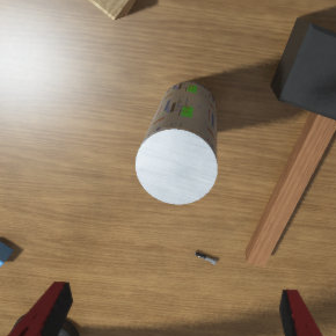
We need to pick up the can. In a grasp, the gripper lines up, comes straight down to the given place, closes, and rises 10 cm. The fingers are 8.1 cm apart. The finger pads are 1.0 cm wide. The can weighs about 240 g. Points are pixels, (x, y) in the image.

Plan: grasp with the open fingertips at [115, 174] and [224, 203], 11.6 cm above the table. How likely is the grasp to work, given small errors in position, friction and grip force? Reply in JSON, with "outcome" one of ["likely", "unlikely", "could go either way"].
{"outcome": "unlikely"}
